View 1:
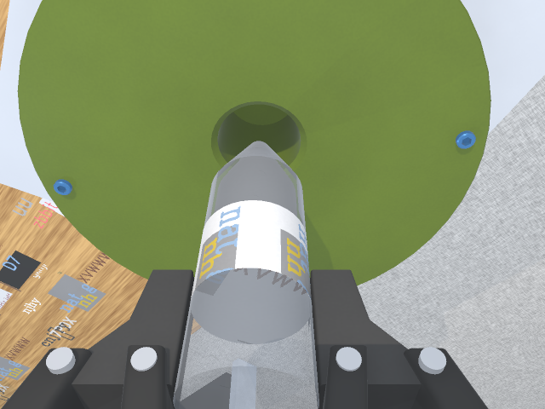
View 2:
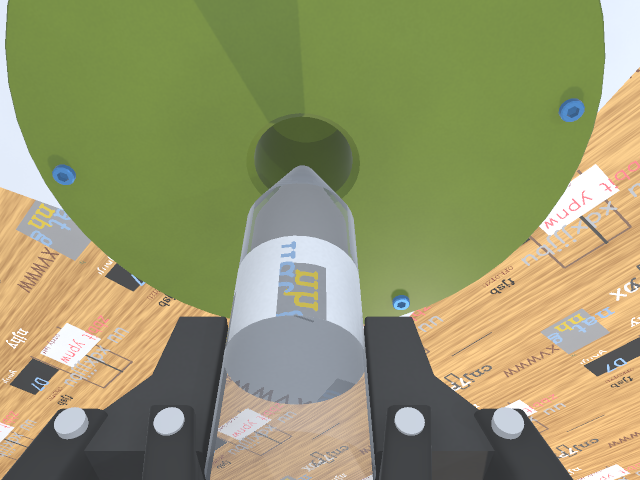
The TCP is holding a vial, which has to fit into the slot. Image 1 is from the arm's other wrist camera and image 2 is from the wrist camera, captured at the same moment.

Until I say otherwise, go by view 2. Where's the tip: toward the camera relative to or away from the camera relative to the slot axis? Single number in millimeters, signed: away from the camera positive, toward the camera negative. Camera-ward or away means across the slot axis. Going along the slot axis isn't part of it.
+0.8
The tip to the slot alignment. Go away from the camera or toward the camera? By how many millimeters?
toward, 0.8 mm
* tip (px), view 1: (259, 149)
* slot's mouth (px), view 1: (259, 145)
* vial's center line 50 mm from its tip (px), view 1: (253, 260)
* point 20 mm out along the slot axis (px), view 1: (257, 180)
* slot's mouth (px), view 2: (303, 165)
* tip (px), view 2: (302, 175)
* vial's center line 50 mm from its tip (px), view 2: (297, 306)
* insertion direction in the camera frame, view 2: [0.00, -0.64, 0.77]
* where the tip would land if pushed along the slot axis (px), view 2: (303, 168)
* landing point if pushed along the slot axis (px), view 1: (259, 143)
